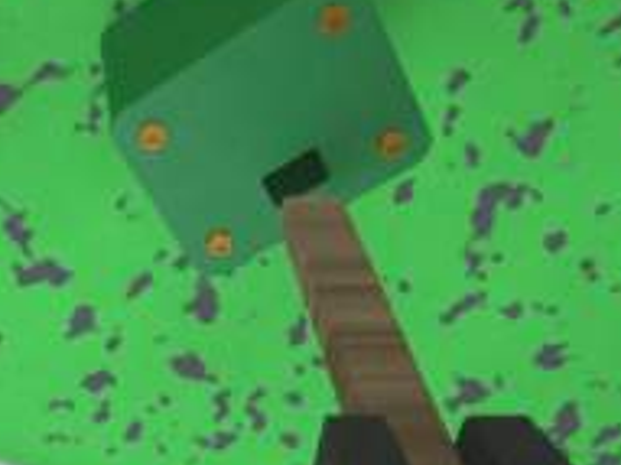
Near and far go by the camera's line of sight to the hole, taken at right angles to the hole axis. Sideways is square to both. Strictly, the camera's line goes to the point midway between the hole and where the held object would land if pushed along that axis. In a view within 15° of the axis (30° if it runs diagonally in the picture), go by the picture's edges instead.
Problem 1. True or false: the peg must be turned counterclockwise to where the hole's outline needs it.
True

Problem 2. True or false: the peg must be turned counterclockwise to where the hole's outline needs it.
True

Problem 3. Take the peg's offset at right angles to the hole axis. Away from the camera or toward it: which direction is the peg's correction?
Toward the camera.

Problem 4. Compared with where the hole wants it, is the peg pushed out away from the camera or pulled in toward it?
Pushed out

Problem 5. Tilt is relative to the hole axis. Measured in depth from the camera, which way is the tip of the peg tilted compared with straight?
Toward the camera

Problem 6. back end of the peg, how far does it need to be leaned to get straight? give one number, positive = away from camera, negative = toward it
-3°

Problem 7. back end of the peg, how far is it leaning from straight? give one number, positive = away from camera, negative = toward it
+3°

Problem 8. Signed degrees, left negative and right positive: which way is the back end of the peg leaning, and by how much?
-2°
